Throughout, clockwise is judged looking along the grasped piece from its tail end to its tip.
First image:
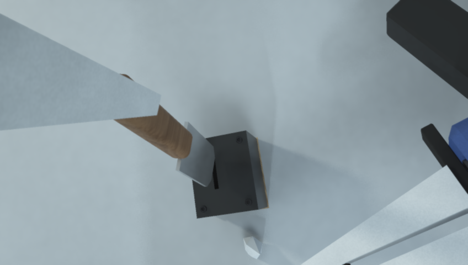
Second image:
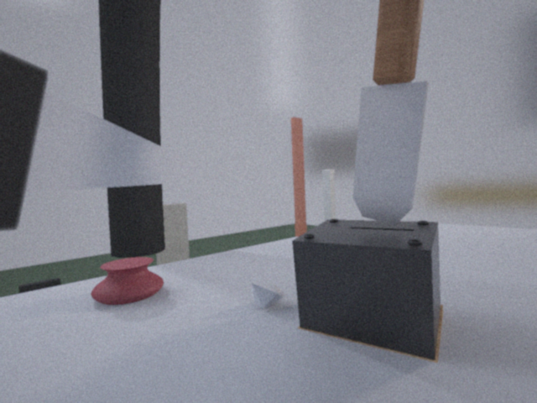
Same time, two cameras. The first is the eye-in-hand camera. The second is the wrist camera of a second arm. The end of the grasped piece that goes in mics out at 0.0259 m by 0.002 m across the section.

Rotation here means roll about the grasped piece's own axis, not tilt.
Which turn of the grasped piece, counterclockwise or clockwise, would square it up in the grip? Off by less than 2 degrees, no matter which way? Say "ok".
Clockwise
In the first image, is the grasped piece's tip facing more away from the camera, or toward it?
Away
